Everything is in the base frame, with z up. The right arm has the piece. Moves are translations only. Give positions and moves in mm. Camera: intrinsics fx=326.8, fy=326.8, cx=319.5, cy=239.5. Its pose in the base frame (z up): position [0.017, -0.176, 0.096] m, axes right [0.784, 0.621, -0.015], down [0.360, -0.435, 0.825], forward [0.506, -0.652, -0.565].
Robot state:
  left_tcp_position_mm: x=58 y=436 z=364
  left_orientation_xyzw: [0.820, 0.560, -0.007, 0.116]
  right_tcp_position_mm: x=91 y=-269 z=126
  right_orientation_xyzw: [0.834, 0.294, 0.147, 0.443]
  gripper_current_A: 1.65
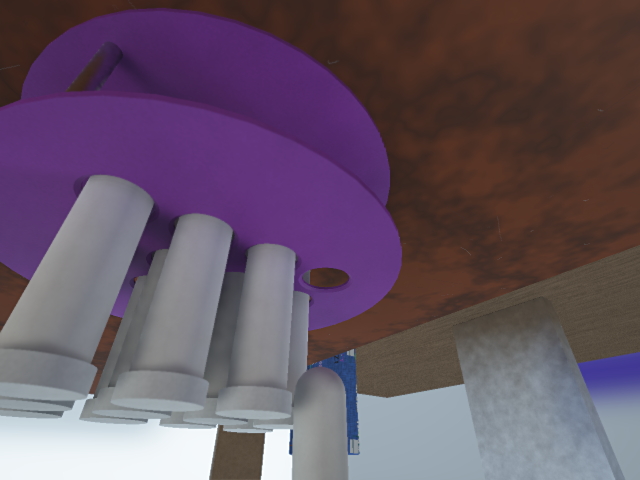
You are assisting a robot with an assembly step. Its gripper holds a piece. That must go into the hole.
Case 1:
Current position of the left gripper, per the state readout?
x=58 y=436 z=364
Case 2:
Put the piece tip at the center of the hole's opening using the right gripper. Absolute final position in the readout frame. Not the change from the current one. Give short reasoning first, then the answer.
Now at x=91 y=-269 z=126
Move by x=1 y=1 z=-31
x: 91 + 1 = 92
y: -269 + 1 = -268
z: 126 - 31 = 95
So: x=92 y=-268 z=95
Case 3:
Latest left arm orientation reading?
[0.820, 0.560, -0.007, 0.116]
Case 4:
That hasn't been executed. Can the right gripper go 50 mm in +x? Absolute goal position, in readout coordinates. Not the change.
x=141 y=-269 z=126
